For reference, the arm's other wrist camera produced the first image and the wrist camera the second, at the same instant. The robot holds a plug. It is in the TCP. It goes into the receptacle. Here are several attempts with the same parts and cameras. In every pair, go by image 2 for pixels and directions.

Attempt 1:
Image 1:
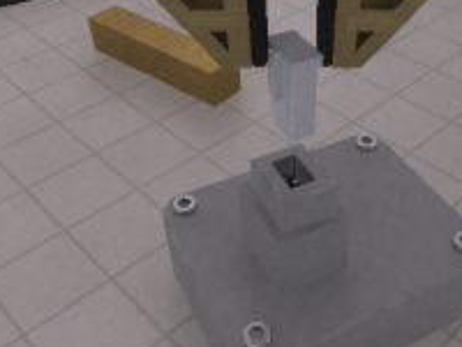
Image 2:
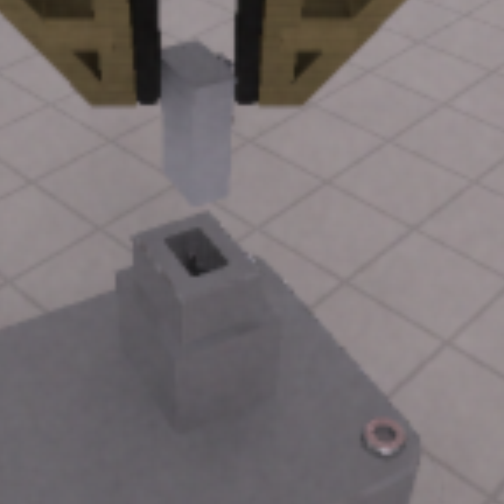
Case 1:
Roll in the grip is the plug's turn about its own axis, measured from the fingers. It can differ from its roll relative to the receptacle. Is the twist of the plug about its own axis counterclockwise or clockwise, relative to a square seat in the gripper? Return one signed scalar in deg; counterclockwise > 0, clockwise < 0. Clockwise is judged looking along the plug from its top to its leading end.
+27.7

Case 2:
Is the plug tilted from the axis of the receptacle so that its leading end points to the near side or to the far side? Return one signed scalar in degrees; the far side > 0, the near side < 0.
-0.2

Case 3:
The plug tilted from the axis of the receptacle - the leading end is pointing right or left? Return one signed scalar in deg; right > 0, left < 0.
0.0
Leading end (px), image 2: [196, 185]
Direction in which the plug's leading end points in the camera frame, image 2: [0.00, 0.76, 0.65]
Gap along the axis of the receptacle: 10.3 mm

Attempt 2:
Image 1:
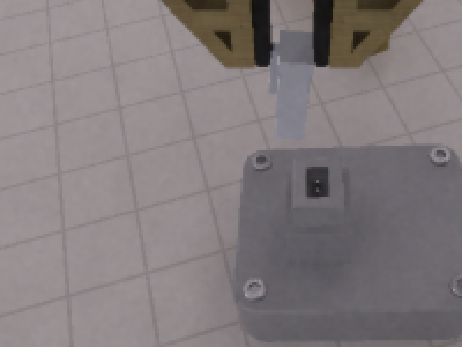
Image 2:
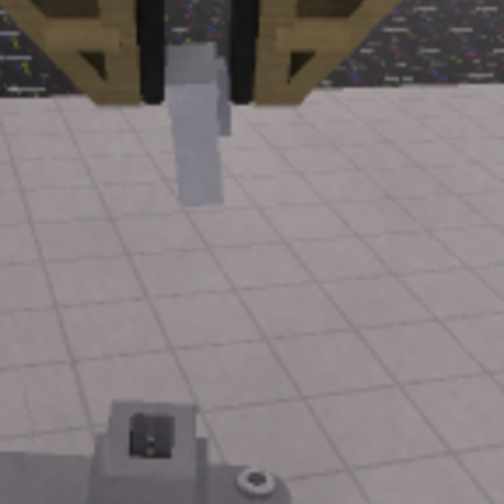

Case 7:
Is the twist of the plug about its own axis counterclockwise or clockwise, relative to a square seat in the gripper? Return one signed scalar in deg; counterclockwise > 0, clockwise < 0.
+0.2

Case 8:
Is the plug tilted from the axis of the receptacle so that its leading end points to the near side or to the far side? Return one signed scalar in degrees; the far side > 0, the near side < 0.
+10.2

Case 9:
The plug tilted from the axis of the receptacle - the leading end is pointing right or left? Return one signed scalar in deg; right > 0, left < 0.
+8.0
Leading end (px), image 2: [201, 188]
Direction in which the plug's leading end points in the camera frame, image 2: [0.08, 0.78, 0.62]
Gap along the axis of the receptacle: 30.1 mm

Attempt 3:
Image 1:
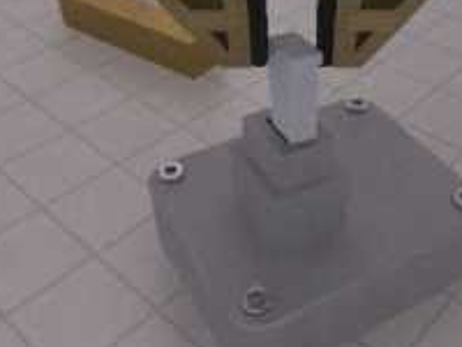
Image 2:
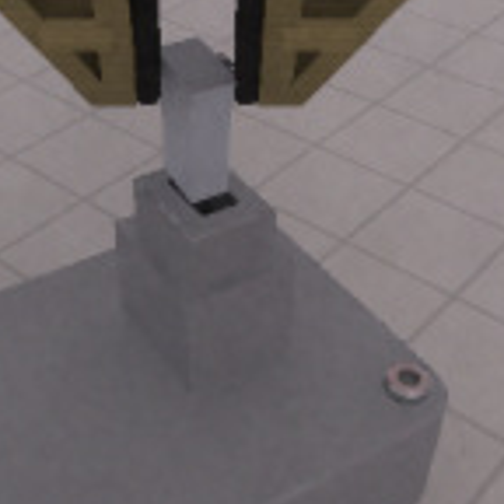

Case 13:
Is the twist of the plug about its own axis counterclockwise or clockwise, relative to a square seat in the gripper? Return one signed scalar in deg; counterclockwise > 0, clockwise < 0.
+26.8

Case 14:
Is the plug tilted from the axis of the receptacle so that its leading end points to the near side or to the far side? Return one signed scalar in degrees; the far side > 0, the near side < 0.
+5.5

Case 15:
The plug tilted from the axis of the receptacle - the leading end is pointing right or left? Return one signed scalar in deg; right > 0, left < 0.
-0.9
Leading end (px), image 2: [194, 178]
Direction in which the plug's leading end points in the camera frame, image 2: [-0.01, 0.70, 0.71]
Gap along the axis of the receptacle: 0.6 mm

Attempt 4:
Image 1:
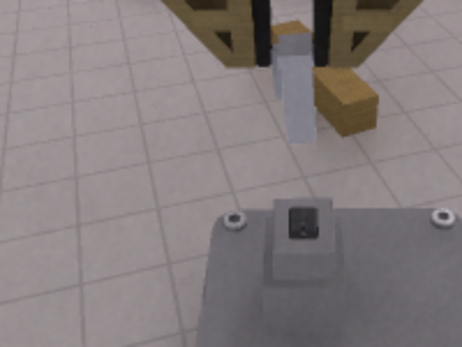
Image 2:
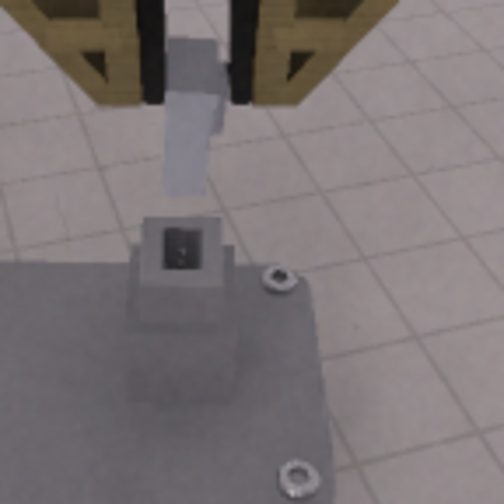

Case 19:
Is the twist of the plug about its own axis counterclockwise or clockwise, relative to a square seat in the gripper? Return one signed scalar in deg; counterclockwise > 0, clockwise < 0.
-0.3

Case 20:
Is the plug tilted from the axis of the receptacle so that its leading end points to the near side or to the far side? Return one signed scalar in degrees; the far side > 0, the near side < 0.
+6.4

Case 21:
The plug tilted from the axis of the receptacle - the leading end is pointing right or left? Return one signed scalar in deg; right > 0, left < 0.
-3.3
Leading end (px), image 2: [183, 174]
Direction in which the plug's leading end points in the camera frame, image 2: [-0.07, 0.66, 0.75]
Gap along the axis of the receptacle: 16.7 mm
